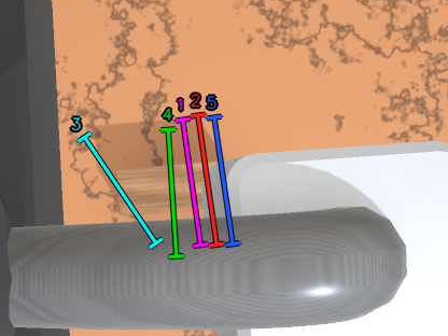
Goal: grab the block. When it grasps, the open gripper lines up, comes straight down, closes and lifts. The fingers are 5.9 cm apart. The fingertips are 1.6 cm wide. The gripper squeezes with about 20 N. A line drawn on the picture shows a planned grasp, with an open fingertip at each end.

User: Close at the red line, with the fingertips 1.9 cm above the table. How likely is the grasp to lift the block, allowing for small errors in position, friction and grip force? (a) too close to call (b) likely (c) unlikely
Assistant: b
